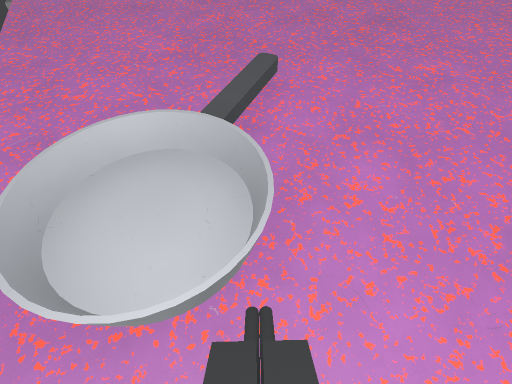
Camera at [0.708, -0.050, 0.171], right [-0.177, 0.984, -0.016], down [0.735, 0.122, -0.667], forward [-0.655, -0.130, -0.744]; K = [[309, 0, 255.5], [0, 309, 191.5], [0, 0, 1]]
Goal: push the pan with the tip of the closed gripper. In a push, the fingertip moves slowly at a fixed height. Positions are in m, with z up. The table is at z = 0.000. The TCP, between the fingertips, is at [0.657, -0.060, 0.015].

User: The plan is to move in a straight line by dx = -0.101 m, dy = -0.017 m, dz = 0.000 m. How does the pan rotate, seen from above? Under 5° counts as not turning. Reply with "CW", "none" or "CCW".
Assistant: CCW
